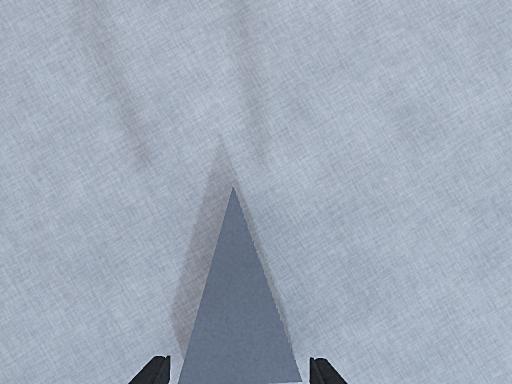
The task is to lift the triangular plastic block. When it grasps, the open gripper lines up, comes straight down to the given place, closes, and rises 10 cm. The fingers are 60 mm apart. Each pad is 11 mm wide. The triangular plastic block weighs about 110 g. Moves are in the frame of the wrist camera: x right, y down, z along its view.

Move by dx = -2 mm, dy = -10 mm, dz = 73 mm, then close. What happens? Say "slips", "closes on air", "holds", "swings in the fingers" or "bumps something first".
holds

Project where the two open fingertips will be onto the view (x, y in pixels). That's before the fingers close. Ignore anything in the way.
(194, 296) and (289, 297)

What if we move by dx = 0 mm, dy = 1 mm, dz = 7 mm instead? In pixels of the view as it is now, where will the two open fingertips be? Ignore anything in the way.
(174, 362) and (307, 363)

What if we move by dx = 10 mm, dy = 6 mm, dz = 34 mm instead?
(205, 347) and (319, 349)

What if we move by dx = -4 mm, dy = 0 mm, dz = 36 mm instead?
(179, 334) and (292, 336)

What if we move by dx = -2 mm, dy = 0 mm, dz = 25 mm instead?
(177, 343) and (297, 345)

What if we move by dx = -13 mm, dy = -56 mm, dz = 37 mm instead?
(163, 228) and (275, 230)

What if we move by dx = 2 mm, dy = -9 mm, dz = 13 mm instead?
(181, 334) and (310, 336)

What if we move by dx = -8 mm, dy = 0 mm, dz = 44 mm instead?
(175, 328) and (283, 330)
